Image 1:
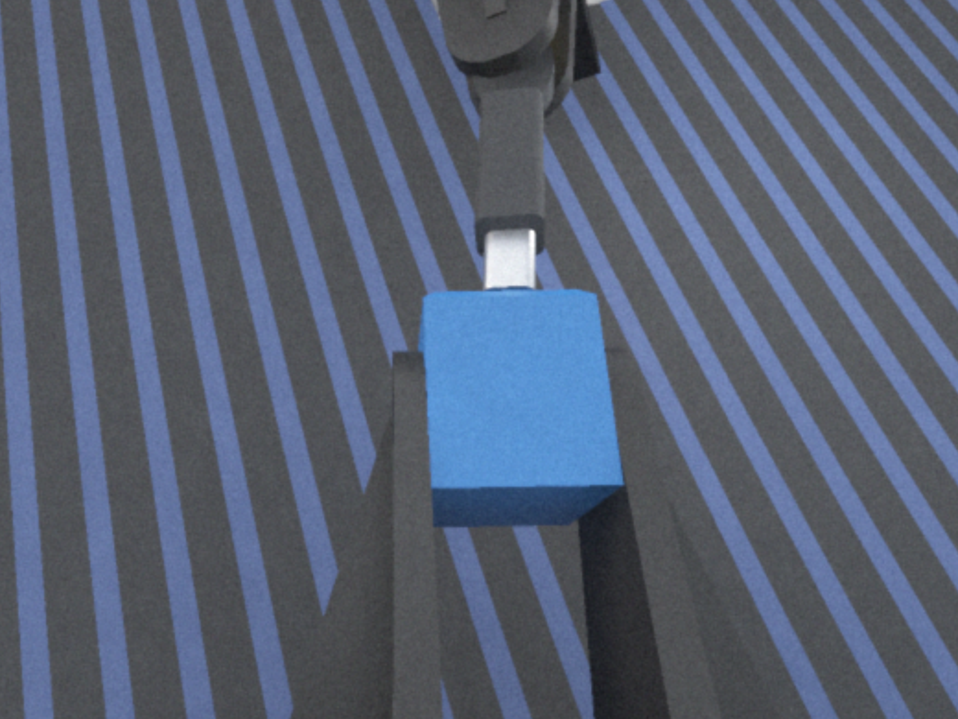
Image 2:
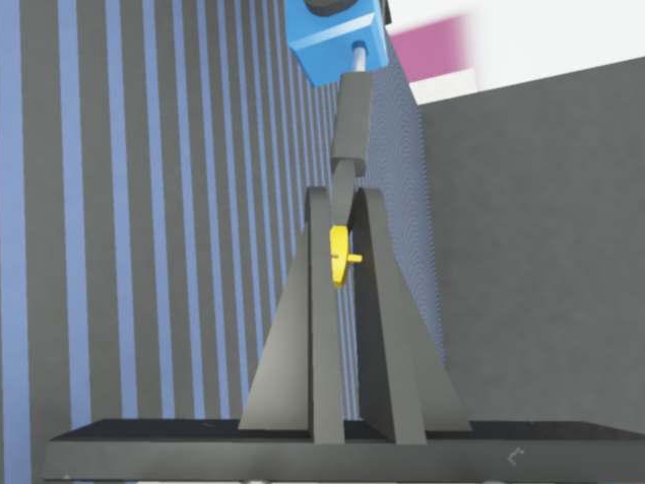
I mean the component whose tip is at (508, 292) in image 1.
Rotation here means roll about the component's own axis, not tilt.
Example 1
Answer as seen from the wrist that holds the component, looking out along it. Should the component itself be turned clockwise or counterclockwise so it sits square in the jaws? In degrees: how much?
13.2° clockwise
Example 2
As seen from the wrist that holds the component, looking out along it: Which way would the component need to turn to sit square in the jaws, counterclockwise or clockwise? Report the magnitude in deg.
13.2° clockwise
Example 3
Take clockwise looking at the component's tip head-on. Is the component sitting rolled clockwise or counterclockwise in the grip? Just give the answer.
Clockwise
